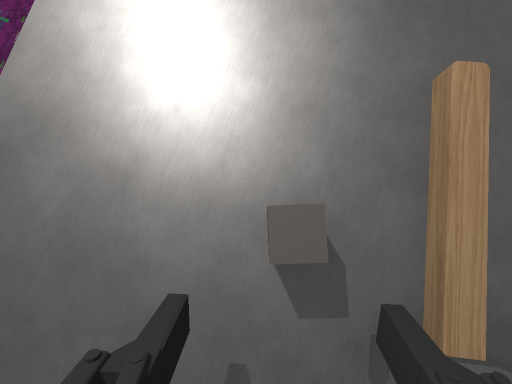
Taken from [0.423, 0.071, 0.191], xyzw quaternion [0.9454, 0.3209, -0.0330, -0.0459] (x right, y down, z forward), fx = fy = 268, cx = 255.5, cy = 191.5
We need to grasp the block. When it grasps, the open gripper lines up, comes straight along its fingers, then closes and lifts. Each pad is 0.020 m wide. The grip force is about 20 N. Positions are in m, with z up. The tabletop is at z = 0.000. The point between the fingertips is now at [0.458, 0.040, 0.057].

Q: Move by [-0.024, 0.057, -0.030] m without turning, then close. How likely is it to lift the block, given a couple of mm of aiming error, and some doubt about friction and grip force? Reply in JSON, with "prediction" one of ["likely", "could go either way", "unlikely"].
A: {"prediction": "likely"}
